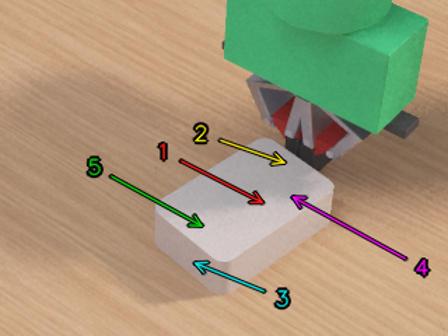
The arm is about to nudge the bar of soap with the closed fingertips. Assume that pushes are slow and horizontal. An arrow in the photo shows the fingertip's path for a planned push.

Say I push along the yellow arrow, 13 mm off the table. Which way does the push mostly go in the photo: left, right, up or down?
right

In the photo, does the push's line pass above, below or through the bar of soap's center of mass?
Above it

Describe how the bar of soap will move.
It slides, and turns clockwise by about 25° (seen from above).
